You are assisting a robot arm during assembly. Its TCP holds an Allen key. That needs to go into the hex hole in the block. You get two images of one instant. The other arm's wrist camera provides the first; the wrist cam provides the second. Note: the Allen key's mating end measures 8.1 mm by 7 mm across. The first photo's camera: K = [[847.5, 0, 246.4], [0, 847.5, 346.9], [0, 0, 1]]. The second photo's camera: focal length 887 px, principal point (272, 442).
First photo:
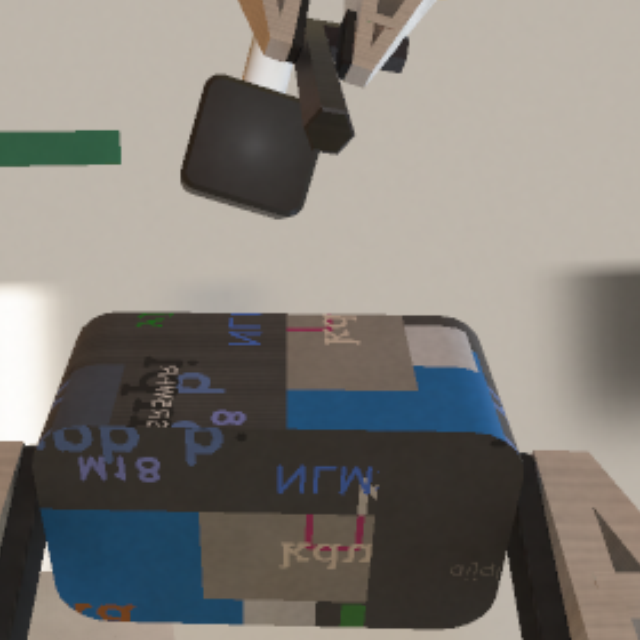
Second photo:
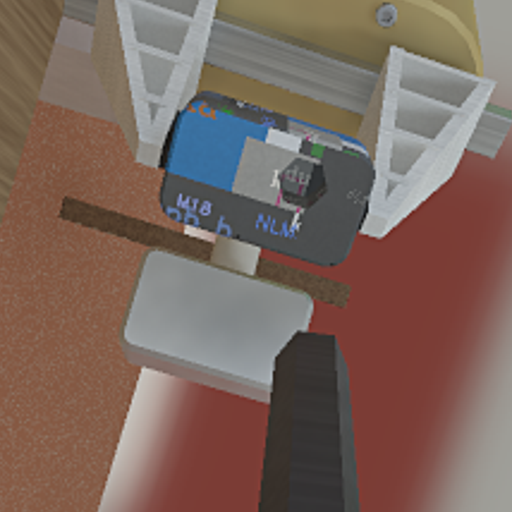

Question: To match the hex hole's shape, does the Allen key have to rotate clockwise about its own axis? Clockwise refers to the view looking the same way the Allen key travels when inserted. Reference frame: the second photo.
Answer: yes

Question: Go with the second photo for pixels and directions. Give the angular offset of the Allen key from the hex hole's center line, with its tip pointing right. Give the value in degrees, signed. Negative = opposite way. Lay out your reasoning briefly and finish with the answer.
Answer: Tip at (311, 361)
30 mm back along its center line: (309, 500)
If it were straight, that would be at (320, 503)
The difference has a component of 10.3 px left
At about 12.42 px/mm, that's 10.3 / 12.42 = 0.8 mm
Its rear end leans asin(0.8 / 30) = 2° that way, so its tip points right
Answer: 2

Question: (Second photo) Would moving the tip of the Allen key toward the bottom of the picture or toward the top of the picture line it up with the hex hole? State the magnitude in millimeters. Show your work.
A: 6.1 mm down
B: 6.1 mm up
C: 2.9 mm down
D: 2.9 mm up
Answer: Tip at (311, 361), hex hole at (302, 183)
Gap along the axis ≈ 65.0 mm
Pushed straight in, it lands at (302, 219)
Its miss has a component of 35.4 px toward the bottom of the picture
Scale that way ≈ 5.82 px/mm
Offset = 35.4 / 5.82 = 6.1 mm
Answer: B
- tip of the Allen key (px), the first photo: (329, 132)
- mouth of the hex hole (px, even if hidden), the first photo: (337, 430)
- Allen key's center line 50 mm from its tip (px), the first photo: (311, 48)
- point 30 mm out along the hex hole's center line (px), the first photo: (324, 275)
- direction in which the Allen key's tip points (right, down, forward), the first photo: [-0.01, 0.55, -0.83]
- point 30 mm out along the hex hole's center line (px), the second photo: (305, 227)
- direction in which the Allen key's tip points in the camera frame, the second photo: [0.04, -0.46, 0.89]
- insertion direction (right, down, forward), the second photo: [0.02, -0.46, 0.89]
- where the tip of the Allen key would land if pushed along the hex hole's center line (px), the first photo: (362, 380)

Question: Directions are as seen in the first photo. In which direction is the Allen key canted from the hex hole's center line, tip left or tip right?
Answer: right

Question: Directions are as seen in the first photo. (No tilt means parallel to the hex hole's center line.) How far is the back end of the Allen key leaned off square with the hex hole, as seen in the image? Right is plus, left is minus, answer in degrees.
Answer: -2°

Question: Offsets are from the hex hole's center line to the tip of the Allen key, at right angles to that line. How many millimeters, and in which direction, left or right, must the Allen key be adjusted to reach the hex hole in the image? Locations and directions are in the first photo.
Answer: 2.7 mm, left

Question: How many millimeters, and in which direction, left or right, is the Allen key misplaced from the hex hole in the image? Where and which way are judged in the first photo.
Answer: 2.7 mm, right
